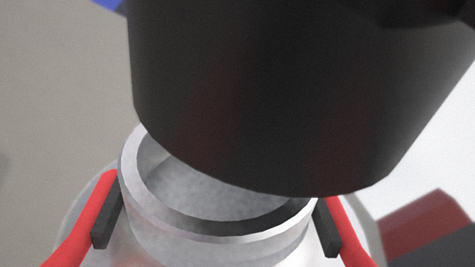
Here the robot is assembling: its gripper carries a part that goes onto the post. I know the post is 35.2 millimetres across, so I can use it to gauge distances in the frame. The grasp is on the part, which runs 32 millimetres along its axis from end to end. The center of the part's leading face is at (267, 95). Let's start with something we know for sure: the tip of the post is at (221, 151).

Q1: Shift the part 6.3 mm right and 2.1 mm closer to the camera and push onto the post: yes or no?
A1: No. That move goes the wrong way. Swing the part's back end 4° left, pivoting on its leading end. Shift the part 6.3 mm left and 2.1 mm closer to the camera. Then push it straight on.
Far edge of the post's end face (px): (231, 99)
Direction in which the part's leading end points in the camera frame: [-0.13, 0.73, 0.67]
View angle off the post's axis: 48°
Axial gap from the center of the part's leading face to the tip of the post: 10.9 mm
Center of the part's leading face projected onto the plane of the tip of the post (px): (258, 148)
